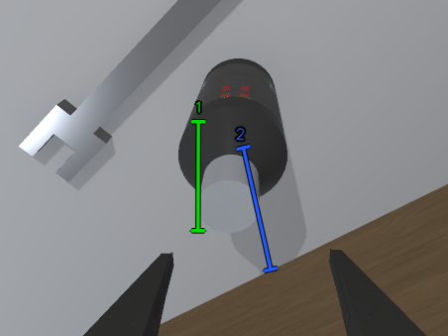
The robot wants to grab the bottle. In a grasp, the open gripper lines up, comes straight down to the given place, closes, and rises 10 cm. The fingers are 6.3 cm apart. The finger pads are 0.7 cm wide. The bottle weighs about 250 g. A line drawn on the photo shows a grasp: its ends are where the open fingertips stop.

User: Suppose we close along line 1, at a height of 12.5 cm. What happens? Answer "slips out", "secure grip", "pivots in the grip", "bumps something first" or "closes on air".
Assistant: slips out
